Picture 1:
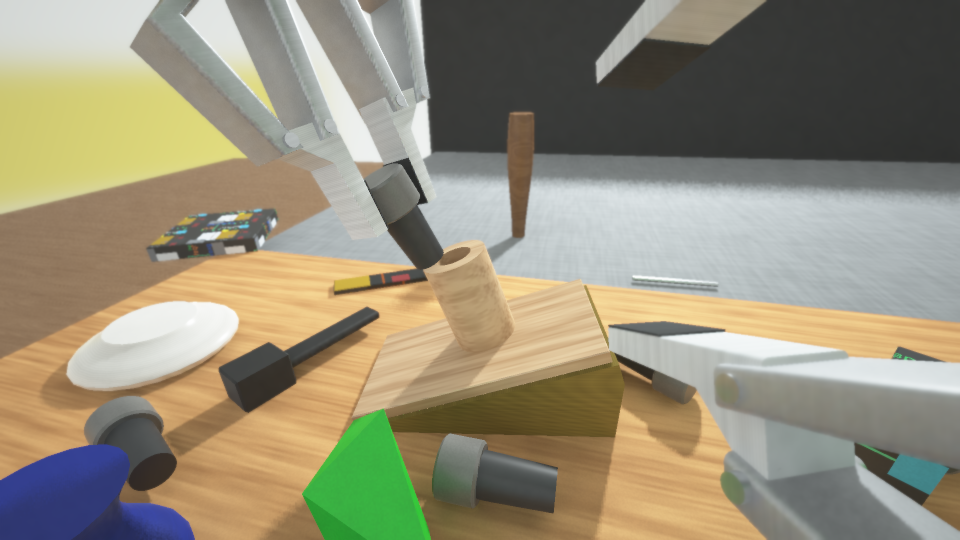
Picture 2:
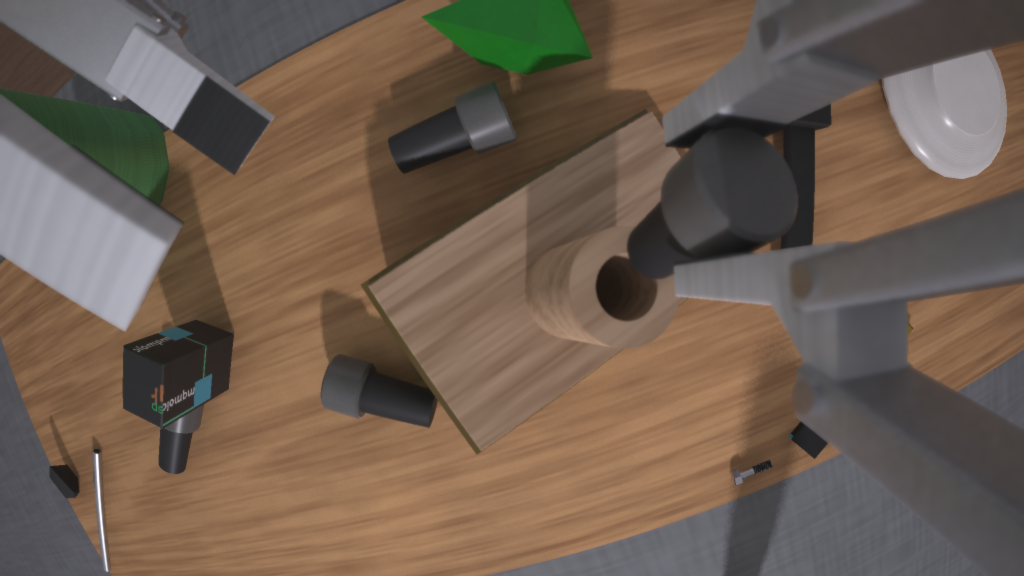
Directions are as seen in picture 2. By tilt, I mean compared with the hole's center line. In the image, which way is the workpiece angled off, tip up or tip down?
Tip down
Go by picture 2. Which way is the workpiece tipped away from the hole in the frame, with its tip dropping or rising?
dropping
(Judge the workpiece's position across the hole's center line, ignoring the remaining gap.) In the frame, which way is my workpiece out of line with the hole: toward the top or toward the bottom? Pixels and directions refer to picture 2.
top
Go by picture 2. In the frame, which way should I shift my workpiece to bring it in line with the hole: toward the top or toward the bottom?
bottom
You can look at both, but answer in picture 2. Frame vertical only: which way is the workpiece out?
Toward the top
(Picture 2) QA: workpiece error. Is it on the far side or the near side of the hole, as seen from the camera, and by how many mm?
Far side, 7.0 mm
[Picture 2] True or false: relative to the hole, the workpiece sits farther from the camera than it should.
True
